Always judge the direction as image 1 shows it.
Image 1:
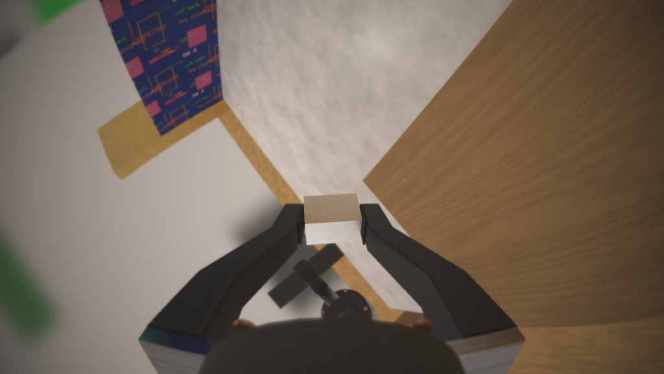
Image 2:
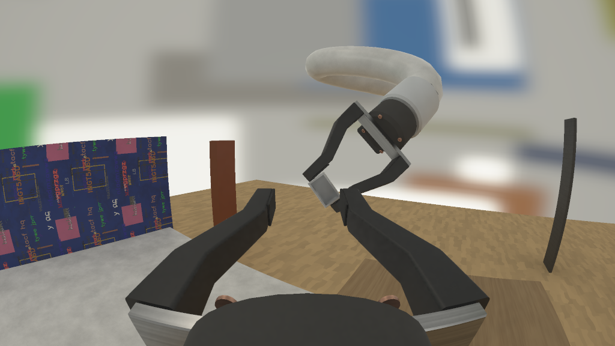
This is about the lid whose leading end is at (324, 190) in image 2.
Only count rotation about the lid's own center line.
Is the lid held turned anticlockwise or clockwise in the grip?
anticlockwise
